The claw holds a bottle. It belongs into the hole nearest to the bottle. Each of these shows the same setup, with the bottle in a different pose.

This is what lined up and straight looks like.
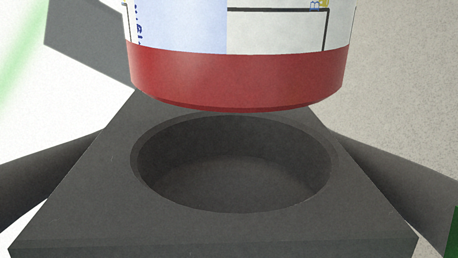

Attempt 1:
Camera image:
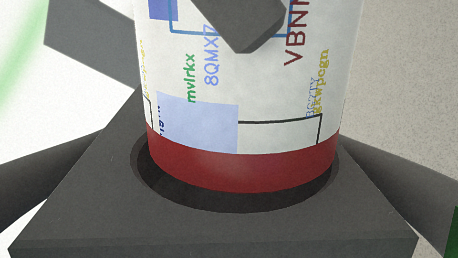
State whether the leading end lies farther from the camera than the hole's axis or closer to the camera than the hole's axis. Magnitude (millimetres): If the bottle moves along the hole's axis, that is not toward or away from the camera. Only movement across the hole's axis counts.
farther, 2.0 mm

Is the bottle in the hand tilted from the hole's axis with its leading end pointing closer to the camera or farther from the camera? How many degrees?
0°
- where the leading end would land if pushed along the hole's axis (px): (240, 143)
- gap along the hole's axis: 0.2 mm

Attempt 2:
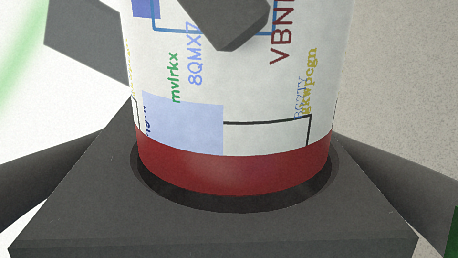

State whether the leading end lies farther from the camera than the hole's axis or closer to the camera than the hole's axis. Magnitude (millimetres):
0.0 mm

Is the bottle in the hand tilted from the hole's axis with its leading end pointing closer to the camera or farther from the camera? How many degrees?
0°
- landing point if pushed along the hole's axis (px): (232, 145)
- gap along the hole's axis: 0.7 mm

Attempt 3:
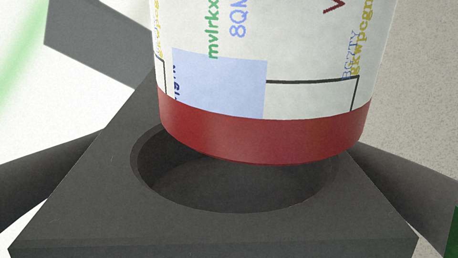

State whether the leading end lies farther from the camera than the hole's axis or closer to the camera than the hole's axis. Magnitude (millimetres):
closer, 0.8 mm

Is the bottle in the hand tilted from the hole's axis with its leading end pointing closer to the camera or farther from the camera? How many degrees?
farther, 2°
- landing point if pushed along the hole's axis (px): (256, 147)
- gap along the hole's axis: 12.4 mm

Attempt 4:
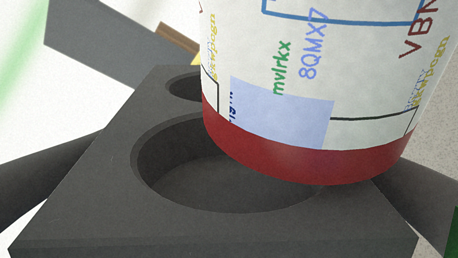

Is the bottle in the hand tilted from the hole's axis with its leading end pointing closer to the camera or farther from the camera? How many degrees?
farther, 12°
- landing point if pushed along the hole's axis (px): (294, 147)
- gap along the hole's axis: 11.4 mm

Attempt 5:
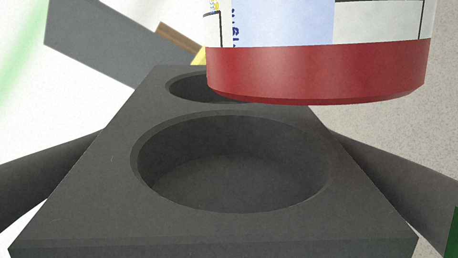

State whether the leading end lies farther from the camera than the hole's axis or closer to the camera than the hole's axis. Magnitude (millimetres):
farther, 4.0 mm

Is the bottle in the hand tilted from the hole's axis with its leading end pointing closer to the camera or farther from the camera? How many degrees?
closer, 7°
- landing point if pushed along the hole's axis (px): (298, 145)
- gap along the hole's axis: 22.5 mm

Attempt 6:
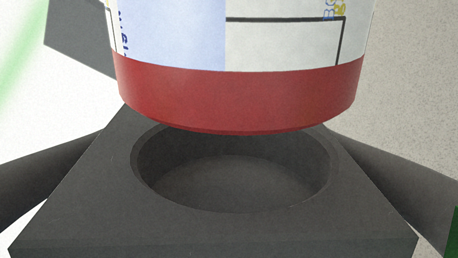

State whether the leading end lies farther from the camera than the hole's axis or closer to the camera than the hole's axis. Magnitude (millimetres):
closer, 9.7 mm

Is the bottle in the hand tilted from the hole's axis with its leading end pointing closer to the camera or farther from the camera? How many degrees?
farther, 2°
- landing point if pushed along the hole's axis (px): (234, 159)
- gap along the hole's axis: 24.2 mm

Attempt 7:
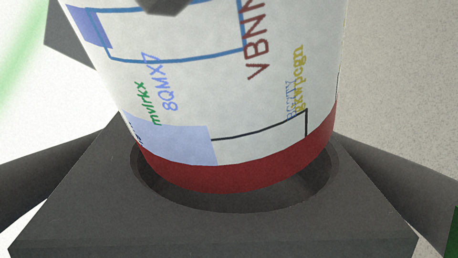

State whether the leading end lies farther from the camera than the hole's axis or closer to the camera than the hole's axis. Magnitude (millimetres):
0.0 mm

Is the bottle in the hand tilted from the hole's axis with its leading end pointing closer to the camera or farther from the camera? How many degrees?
farther, 19°
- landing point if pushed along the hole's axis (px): (233, 145)
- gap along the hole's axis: 10.9 mm
